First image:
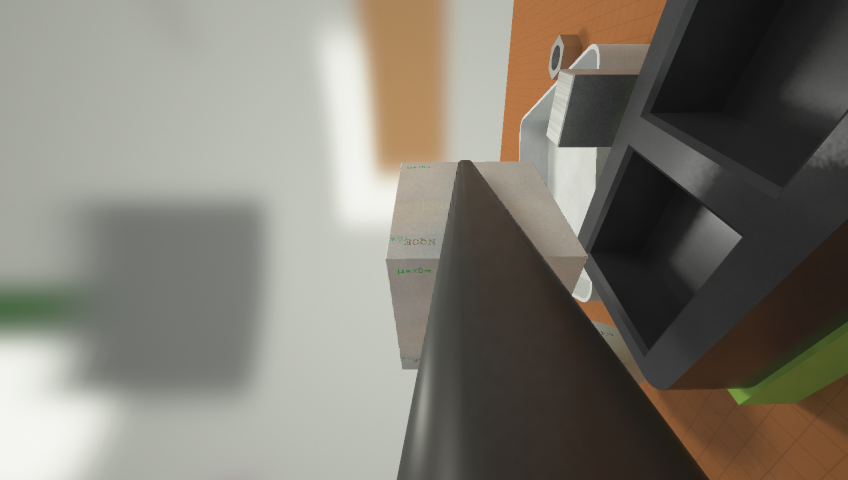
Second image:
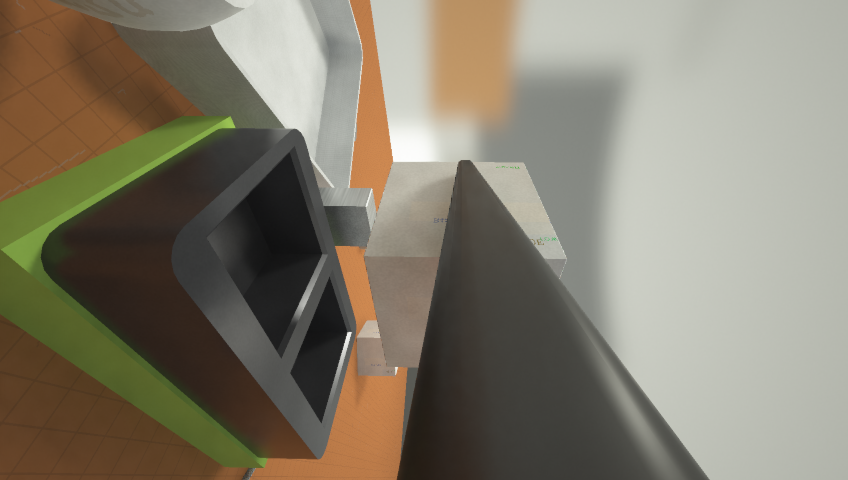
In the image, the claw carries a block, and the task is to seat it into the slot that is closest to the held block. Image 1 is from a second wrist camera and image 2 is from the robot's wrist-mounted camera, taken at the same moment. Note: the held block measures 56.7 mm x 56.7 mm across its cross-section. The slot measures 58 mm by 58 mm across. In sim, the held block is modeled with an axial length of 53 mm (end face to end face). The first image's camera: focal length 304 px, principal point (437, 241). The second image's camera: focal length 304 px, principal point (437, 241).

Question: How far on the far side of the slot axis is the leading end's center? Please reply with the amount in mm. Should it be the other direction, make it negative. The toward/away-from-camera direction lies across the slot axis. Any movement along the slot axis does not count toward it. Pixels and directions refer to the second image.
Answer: -5.2
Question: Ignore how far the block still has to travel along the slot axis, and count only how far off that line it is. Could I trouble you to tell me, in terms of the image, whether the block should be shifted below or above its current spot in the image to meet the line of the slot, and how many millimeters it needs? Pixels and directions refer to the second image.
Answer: Above, 4.3 mm
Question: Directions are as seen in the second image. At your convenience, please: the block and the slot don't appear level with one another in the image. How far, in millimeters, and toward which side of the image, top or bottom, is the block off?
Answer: Toward the bottom, 4.3 mm
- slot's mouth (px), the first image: (636, 247)
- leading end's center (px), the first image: (536, 260)
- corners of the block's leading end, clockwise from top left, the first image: (532, 161), (588, 256), (541, 366), (510, 263)
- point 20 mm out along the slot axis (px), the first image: (587, 248)
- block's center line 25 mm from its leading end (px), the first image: (472, 261)
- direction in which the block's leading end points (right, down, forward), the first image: [1.00, -0.01, 0.02]
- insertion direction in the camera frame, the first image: [1.00, -0.01, 0.02]
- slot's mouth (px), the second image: (288, 248)
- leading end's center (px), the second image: (389, 260)
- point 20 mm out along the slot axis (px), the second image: (336, 249)
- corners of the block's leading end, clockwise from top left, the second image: (392, 161), (402, 263), (386, 366), (363, 256)
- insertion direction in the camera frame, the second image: [-1.00, -0.01, 0.02]
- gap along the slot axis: 42.7 mm
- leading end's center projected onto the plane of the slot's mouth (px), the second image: (281, 259)
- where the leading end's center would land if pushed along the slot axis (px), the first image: (644, 259)
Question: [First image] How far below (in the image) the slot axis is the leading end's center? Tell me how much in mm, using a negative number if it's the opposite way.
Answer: 4.8
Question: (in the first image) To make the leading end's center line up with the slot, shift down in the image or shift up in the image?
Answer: up
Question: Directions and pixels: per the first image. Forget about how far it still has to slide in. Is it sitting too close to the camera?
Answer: Yes
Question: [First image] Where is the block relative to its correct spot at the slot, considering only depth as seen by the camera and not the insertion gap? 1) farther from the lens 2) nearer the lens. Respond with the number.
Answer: 2
